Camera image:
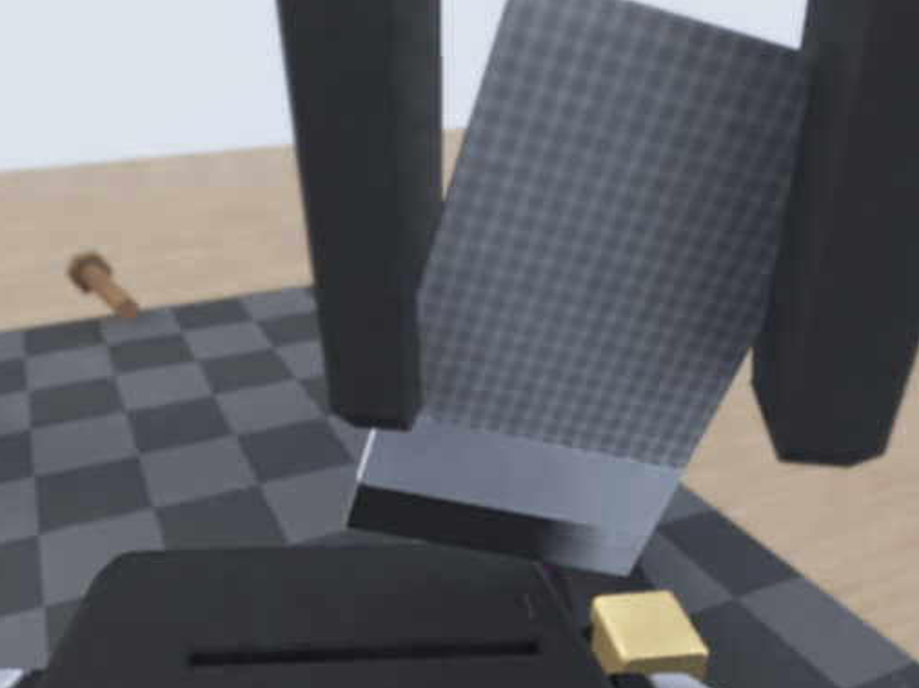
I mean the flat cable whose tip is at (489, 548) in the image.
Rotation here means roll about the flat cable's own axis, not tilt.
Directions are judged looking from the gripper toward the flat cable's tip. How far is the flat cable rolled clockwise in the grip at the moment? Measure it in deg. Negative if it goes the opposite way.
-18

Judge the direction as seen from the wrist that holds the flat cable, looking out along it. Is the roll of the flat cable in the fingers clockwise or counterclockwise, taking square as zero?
counterclockwise

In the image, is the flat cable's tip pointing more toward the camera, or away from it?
away

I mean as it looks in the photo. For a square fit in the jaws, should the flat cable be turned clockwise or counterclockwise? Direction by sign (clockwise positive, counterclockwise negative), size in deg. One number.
18
